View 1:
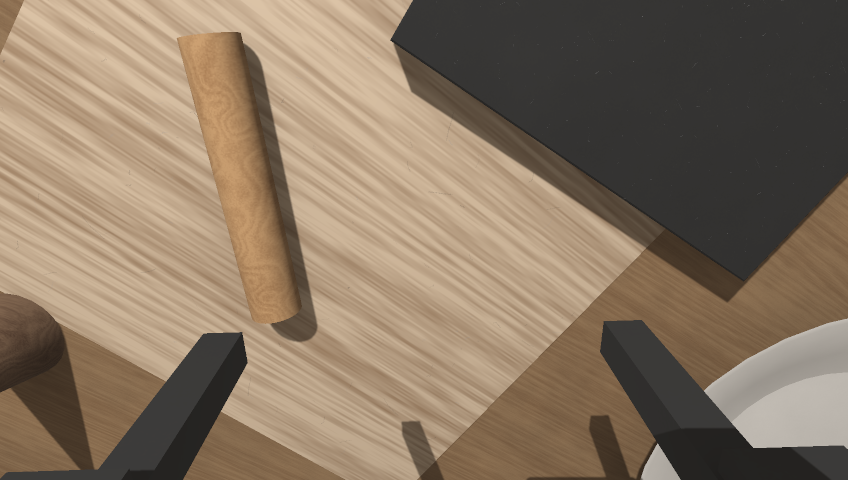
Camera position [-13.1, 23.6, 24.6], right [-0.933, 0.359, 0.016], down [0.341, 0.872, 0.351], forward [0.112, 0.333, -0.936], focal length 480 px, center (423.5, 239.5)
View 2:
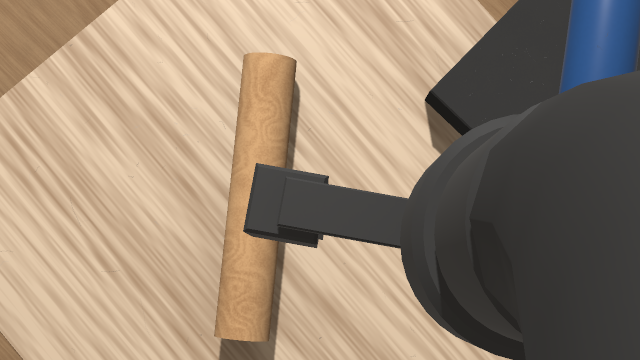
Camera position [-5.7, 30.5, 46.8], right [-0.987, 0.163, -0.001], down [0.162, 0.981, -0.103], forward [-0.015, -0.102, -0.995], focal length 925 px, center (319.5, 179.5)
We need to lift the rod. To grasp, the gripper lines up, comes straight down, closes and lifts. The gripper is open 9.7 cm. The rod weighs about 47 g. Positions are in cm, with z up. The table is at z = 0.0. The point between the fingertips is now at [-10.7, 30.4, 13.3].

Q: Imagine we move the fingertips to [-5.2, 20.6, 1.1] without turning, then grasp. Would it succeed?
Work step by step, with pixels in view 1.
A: Open fingertips: [122, 63] and [335, 57]
Their height above the table: 1.1 cm
Way in: clear.
The fingers overlap it by 1.6 cm from their tips.
Width at the pads: 2.6 cm
Once gripped, the pads press on it head-on.
Weight: about 47 g
Center of mass: [246, 187], 5.9 cm horizontally from the middle of where it's gripped
The pads can hold that.
Answer: Yes.
